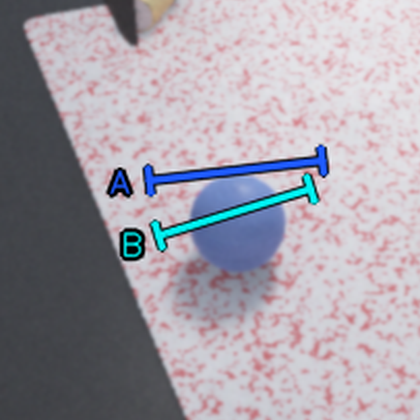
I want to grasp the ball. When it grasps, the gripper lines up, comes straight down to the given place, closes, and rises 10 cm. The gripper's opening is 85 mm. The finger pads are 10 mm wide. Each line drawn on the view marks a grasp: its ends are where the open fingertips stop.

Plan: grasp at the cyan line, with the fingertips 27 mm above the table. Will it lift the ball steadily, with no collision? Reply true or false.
true
